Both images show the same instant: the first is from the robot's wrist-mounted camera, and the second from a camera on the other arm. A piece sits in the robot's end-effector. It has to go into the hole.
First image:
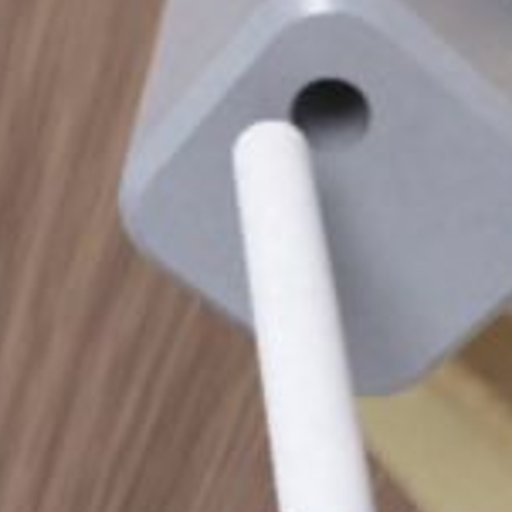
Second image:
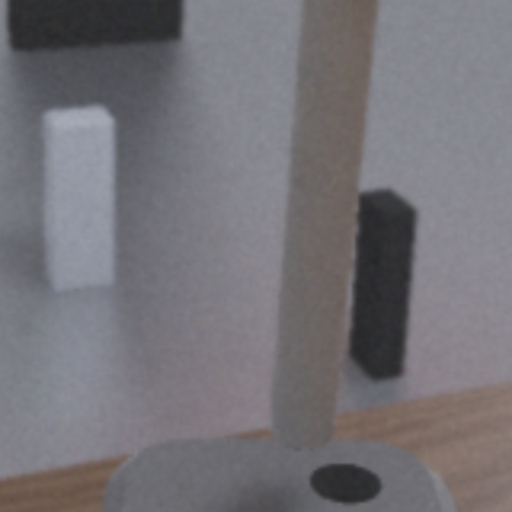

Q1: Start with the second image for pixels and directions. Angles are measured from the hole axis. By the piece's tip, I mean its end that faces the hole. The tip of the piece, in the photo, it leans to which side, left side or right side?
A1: left

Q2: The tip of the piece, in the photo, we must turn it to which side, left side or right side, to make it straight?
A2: right

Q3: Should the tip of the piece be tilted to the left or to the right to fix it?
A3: The tip should be tilted to the right.

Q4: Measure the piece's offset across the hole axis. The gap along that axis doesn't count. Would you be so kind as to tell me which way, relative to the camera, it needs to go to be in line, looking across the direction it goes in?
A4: Toward the camera

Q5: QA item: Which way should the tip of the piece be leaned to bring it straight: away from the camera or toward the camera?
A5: The tip should be leaned 10° toward the camera.

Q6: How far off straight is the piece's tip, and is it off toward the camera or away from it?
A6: 10°, away from the camera

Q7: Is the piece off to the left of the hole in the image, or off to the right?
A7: It's off to the left.

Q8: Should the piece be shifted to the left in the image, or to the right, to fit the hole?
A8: It should be shifted to the right.

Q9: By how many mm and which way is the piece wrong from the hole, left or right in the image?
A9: 4 mm left
